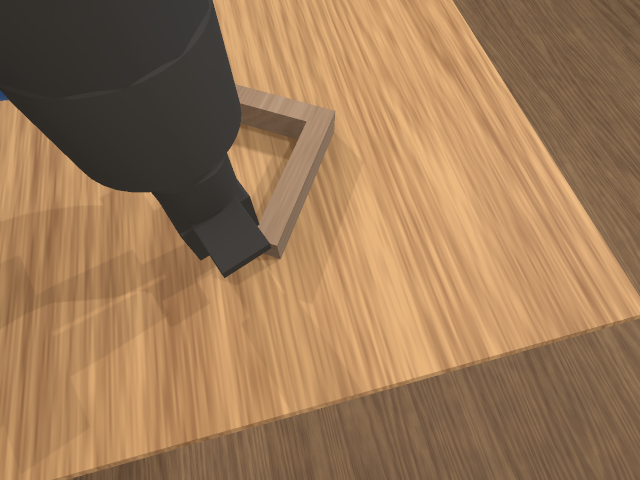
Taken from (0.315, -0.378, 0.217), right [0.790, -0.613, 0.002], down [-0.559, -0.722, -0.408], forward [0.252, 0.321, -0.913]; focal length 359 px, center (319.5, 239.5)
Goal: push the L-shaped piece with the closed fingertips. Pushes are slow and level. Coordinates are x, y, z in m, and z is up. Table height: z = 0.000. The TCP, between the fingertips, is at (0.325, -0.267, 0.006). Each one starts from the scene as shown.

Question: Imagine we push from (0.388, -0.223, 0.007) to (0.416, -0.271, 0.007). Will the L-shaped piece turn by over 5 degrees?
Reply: No

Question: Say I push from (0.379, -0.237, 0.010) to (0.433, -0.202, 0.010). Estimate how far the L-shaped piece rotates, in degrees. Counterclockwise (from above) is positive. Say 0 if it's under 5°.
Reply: 0

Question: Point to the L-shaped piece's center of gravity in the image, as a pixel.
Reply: (275, 143)

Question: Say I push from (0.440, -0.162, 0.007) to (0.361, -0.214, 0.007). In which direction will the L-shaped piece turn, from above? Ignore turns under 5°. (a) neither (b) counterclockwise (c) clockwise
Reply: b

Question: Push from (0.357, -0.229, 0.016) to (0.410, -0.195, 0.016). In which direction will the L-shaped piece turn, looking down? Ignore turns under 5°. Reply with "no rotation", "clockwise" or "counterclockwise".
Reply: clockwise
